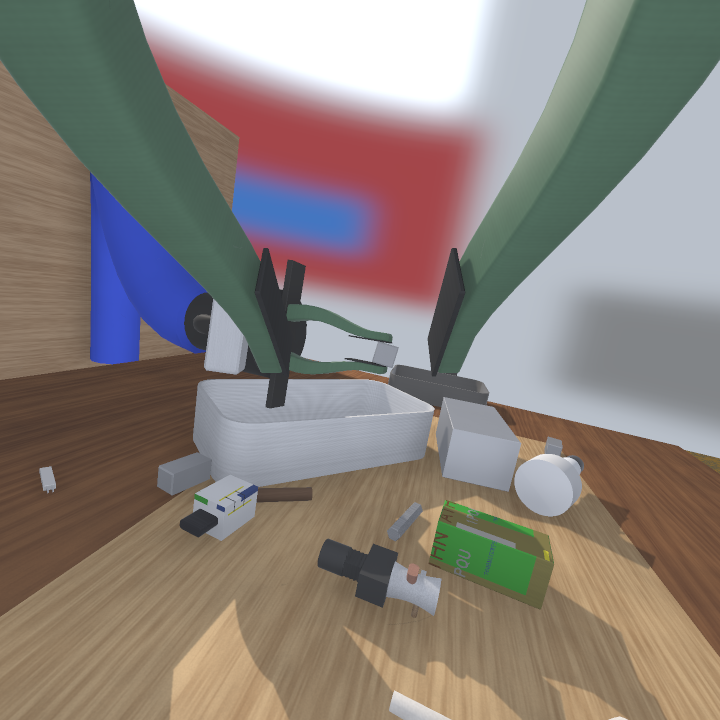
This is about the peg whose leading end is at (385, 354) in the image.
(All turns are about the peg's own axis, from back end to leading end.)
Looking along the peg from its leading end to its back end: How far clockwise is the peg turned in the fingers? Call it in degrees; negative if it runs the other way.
7
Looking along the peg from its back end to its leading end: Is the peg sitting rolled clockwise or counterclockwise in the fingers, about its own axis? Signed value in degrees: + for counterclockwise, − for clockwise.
7
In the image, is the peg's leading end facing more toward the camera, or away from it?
Toward
